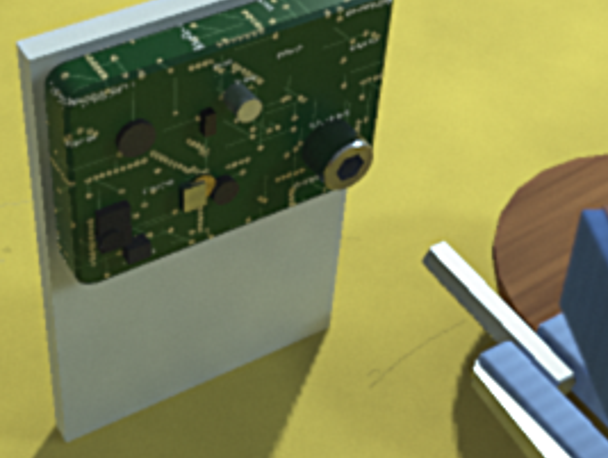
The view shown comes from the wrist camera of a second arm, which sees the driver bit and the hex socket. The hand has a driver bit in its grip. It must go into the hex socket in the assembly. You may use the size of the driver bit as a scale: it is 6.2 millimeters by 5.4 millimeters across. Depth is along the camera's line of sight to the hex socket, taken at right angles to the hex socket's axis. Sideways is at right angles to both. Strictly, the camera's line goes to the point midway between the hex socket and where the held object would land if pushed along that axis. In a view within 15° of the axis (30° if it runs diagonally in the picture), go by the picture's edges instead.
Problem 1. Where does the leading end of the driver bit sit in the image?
(434,254)
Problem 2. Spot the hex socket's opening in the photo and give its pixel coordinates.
(350,167)
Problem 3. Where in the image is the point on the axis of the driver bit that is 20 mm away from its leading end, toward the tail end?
(505,328)
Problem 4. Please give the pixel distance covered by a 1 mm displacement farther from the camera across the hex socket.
3.0
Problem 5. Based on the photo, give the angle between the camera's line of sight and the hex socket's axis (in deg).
55
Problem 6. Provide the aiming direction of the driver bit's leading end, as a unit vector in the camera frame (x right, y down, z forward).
[-0.48, -0.58, 0.66]
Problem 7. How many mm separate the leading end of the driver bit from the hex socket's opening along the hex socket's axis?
26.7 mm
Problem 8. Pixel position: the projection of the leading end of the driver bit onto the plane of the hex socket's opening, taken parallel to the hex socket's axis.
(350,167)
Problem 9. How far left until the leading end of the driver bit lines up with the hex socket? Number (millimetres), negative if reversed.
0.1
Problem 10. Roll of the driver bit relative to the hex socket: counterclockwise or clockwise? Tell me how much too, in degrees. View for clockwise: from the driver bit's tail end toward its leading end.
Hard to tell from this view: somewhere between 17° clockwise and 12° counterclockwise. I'd look again from closer, or from another side.
